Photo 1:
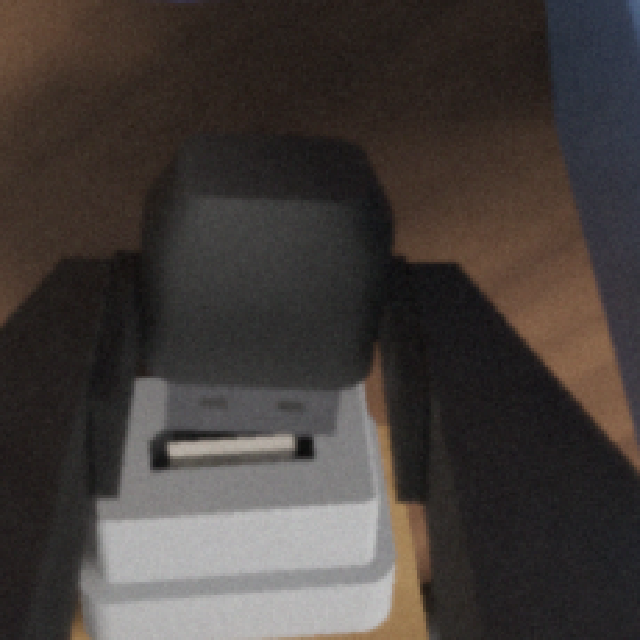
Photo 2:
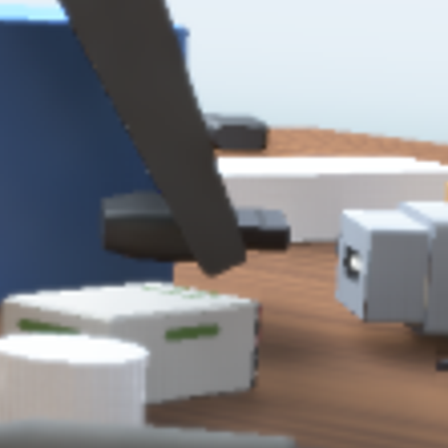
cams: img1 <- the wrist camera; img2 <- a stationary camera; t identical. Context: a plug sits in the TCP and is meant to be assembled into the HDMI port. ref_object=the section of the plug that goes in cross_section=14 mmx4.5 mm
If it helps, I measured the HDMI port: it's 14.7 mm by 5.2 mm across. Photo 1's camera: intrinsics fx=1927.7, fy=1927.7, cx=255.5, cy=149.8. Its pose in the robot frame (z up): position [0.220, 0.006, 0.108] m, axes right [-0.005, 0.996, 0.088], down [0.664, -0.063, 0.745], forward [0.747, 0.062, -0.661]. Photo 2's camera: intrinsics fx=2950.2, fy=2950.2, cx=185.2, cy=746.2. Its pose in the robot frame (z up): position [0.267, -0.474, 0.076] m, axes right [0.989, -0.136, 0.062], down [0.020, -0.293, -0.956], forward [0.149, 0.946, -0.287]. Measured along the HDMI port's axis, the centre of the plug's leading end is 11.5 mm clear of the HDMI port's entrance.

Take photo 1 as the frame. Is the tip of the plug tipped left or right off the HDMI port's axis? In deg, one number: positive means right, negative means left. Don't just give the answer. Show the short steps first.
Tip at (250, 411)
30 mm back along its center line: (273, 172)
If it were straight, that would be at (251, 176)
The difference has a component of 22.2 px right
At about 13.93 px/mm, that's 22.2 / 13.93 = 1.6 mm
Its rear end leans asin(1.6 / 30) = 3° that way, so its tip points left
Answer: -3
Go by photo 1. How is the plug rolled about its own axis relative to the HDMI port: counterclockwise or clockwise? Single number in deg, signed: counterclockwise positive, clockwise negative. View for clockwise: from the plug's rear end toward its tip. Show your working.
Across its tip, its midline runs from (166, 408) to (333, 415)
Matched to the HDMI port, that would run from (166, 415) to (333, 408)
So it's rolled about 6° clockwise
Answer: -6
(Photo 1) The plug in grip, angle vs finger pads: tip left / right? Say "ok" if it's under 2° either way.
Left
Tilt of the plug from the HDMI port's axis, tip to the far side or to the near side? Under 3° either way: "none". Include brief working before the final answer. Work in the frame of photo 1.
If it were straight, the plug would be seen about 34° from end-on
It's seen about 35° from end-on
Its rear end leans 35 - 34 = 1° to the far side, so its tip points to the near side
Answer: none
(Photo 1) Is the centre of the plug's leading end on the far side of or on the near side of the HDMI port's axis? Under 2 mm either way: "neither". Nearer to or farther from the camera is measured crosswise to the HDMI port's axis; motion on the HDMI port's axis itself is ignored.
Near side
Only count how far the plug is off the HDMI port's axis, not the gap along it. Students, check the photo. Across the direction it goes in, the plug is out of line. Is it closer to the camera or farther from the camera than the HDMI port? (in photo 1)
Closer
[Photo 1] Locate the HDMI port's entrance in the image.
(231, 440)
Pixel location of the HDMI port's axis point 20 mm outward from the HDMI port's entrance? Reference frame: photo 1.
(230, 305)
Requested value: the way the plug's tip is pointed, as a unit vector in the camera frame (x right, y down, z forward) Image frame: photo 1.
[-0.06, 0.67, 0.74]
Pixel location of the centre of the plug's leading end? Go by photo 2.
(285, 232)
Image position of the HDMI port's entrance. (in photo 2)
(352, 264)
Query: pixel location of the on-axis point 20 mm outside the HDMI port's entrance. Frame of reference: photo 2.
(234, 259)
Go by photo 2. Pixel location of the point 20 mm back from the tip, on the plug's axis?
(165, 227)
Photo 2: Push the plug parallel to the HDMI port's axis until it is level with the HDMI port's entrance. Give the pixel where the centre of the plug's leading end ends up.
(353, 235)
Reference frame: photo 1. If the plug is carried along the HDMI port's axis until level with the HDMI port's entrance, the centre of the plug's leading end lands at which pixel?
(249, 485)
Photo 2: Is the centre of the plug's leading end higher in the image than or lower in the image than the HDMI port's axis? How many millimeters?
4.9 mm higher
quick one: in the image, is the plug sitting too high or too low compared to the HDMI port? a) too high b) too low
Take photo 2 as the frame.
a
